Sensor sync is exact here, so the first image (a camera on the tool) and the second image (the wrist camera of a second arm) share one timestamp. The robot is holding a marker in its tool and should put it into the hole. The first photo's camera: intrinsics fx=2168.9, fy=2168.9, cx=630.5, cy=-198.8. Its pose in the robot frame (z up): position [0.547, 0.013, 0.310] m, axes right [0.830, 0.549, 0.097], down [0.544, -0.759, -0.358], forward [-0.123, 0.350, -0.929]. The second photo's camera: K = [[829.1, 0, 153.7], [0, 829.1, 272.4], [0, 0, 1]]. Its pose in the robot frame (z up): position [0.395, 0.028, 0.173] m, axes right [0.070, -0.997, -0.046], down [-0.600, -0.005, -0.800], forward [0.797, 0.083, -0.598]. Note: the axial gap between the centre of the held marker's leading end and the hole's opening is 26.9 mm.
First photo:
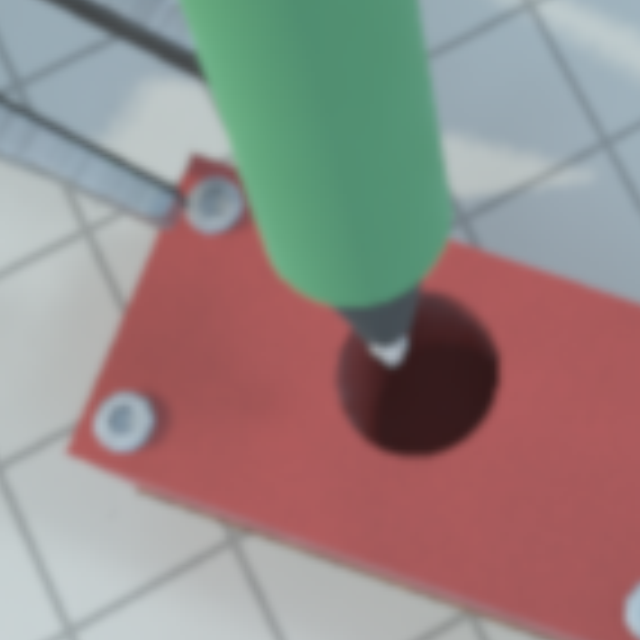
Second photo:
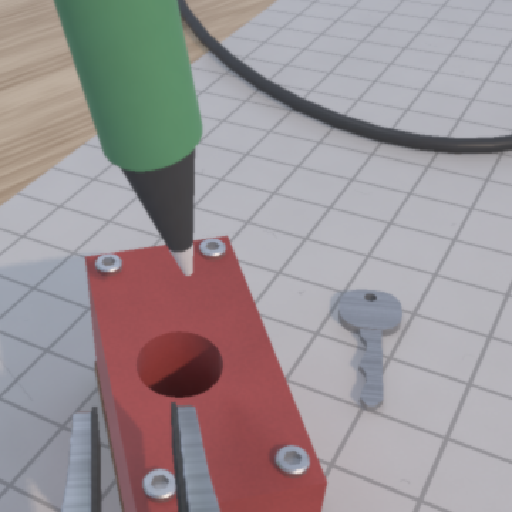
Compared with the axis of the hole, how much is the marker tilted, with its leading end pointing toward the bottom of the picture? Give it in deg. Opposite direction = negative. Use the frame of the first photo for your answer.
12
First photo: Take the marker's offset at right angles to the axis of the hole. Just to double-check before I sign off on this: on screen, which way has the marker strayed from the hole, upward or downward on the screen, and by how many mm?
Downward, 2 mm
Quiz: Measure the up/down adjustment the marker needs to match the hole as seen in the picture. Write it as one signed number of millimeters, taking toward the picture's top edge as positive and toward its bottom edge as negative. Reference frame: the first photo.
+2 mm
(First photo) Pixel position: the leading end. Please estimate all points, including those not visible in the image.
[392, 355]
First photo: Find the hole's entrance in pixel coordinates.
[418, 372]
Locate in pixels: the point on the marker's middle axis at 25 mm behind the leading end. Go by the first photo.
[369, 262]
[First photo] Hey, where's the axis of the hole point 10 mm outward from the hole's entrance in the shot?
[409, 359]
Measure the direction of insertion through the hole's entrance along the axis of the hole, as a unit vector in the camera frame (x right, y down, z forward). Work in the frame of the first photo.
[0.01, 0.39, 0.92]
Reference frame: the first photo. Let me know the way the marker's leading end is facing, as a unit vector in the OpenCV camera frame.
[0.00, 0.57, 0.82]
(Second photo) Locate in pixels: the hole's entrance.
[179, 363]
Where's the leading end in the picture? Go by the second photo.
[188, 272]
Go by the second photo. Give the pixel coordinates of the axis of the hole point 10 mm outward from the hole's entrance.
[179, 333]
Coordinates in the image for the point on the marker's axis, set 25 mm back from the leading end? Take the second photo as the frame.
[164, 182]
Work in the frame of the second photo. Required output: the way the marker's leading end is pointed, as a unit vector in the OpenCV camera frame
[0.20, 0.65, 0.73]
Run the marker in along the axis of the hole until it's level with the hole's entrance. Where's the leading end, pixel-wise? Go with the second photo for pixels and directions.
[187, 360]
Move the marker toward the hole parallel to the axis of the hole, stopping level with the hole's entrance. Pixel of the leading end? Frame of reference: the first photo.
[417, 391]
